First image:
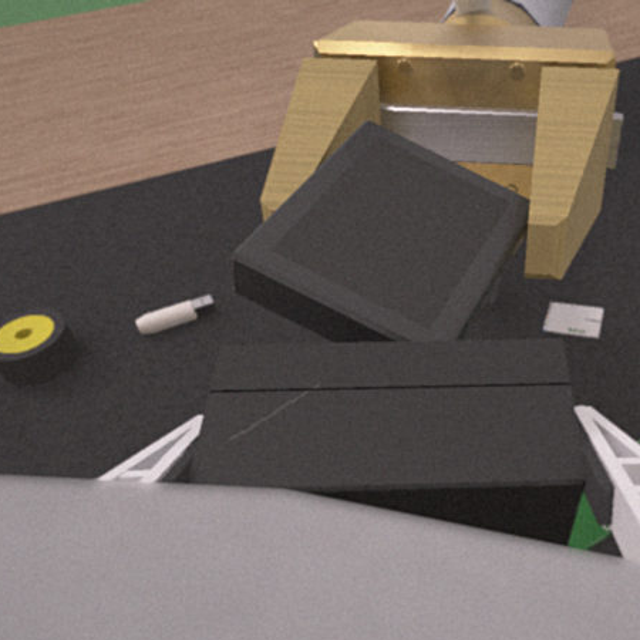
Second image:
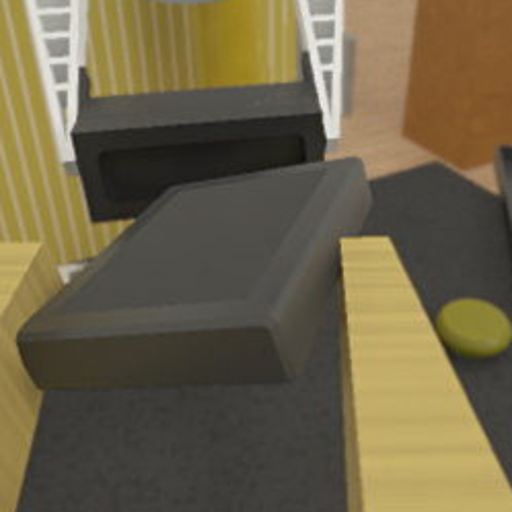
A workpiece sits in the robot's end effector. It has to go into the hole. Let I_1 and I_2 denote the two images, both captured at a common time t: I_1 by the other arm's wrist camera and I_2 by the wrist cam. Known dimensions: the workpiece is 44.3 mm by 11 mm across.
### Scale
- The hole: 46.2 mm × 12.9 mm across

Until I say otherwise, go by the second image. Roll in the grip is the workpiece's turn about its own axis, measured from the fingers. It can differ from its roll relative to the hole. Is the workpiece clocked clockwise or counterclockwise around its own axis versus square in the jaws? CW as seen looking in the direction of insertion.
Counterclockwise
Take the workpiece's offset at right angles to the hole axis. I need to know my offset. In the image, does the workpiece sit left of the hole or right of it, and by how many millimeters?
Right of it, 12 mm
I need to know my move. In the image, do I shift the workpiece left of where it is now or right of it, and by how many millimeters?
Left of it, 12 mm
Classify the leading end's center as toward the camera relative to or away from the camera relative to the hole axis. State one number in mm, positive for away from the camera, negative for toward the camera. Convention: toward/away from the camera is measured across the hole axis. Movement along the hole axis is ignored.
1
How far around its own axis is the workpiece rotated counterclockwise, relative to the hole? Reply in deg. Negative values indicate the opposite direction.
14
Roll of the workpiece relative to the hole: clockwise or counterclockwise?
Counterclockwise
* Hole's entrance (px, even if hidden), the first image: x=397, y=385
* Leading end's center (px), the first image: x=333, y=326
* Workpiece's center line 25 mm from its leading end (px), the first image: x=392, y=249
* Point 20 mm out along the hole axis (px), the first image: x=400, y=306
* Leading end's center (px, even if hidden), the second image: x=267, y=194
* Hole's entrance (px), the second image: x=205, y=169
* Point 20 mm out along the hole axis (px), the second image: x=206, y=207
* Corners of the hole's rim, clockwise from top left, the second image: x=95, y=151, x=305, y=133, x=307, y=185, x=106, y=204
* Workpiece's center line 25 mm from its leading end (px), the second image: x=220, y=255
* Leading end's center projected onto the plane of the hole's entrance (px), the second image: x=260, y=166
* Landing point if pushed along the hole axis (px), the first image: x=326, y=389
